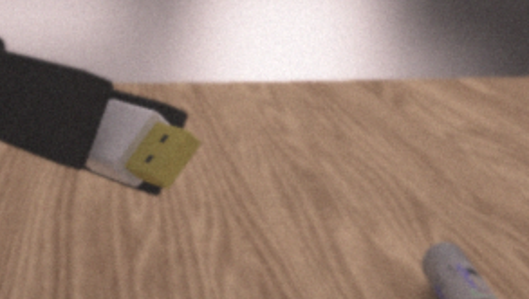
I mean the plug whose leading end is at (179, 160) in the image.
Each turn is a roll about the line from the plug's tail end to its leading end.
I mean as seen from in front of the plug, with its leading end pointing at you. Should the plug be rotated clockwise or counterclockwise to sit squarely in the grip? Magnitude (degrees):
20° counterclockwise
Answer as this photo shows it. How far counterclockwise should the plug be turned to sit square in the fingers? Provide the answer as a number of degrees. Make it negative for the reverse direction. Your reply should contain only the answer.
20
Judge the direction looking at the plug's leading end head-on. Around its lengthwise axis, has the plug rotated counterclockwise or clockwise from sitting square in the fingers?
Clockwise
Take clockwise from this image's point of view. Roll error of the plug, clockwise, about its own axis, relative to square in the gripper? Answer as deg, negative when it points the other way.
20
